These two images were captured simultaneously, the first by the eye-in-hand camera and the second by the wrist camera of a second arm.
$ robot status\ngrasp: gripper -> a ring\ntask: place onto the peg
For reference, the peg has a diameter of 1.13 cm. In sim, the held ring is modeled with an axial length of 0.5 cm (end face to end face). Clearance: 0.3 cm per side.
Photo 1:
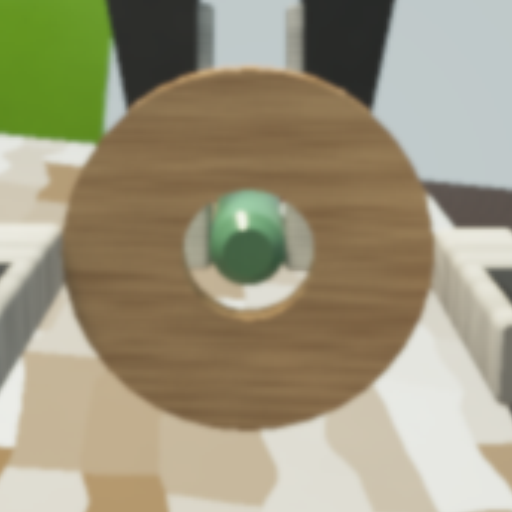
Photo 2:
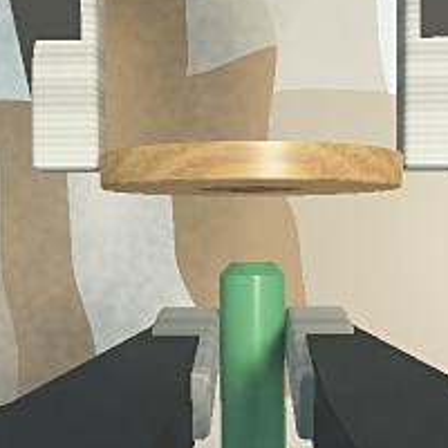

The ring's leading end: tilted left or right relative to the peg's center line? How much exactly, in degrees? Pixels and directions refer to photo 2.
0 deg
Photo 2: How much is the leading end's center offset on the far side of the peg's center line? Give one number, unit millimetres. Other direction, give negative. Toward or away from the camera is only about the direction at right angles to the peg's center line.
-3.8
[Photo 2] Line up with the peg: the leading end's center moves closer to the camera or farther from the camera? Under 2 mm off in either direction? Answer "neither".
Farther
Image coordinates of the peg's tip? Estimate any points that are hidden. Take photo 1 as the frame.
[247, 252]
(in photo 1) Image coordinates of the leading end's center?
[249, 246]
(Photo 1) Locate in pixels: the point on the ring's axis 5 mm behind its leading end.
[249, 255]
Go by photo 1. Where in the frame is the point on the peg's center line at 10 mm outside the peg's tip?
[247, 269]
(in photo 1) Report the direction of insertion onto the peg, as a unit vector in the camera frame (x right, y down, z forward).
[-0.02, -0.20, 0.98]
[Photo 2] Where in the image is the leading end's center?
[251, 189]
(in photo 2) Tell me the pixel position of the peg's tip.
[252, 262]
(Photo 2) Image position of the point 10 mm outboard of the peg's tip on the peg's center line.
[252, 203]
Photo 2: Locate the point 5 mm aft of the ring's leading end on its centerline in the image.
[250, 158]
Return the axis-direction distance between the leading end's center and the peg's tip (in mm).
12.1
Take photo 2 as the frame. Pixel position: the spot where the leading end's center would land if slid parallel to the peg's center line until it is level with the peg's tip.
[251, 263]
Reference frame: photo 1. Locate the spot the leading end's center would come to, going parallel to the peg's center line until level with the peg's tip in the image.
[249, 227]
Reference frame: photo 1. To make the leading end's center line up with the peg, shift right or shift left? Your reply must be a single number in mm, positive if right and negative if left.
-0.2
